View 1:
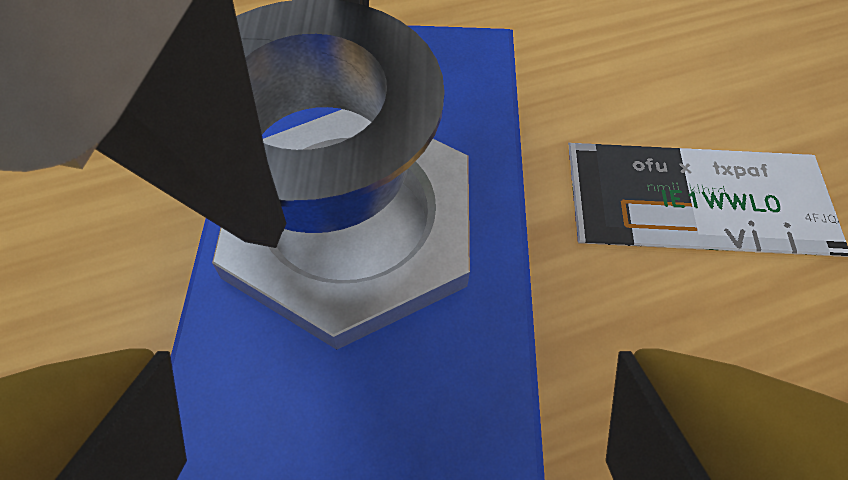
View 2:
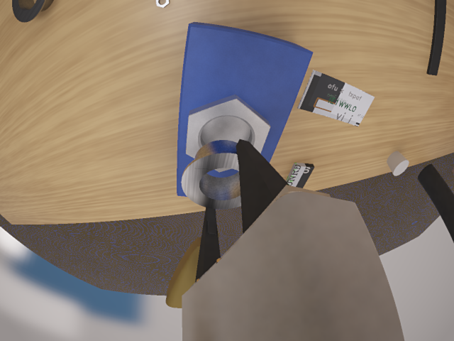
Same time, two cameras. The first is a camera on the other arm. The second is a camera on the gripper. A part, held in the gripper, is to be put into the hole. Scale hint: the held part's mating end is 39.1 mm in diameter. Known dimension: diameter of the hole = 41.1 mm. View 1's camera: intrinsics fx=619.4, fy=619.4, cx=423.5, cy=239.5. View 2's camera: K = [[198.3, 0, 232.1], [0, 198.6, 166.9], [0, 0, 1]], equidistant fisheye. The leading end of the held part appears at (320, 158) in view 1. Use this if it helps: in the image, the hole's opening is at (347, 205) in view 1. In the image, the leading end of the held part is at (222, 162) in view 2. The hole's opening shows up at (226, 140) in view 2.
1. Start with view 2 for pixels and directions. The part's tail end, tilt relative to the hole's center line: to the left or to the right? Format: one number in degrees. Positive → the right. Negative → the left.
0
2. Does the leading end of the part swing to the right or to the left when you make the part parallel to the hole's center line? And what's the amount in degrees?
0°
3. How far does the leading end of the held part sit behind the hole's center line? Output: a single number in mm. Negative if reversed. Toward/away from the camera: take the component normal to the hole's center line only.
2.2
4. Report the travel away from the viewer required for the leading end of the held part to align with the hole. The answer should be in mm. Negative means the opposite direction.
-2.2
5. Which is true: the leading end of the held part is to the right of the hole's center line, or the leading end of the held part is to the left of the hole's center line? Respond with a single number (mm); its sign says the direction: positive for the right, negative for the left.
-4.5
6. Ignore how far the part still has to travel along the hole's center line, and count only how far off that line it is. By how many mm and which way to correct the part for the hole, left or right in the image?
4.5 mm right
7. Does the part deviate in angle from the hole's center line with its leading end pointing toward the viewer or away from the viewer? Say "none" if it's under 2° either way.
none
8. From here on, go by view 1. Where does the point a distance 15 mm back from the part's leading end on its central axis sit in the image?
(311, 111)
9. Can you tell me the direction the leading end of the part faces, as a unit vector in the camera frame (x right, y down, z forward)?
[-0.02, 0.52, 0.85]
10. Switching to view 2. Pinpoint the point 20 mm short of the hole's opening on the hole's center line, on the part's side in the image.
(228, 157)
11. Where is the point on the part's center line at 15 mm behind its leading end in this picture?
(223, 178)
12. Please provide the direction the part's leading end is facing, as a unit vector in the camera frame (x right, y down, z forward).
[-0.08, -0.69, 0.72]
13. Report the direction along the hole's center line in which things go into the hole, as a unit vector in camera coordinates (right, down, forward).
[-0.08, -0.69, 0.72]
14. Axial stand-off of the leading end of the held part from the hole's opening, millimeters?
22.6 mm
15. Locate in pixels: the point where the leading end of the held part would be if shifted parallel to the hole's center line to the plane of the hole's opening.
(221, 143)
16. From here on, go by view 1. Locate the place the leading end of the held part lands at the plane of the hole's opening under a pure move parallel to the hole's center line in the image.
(331, 215)
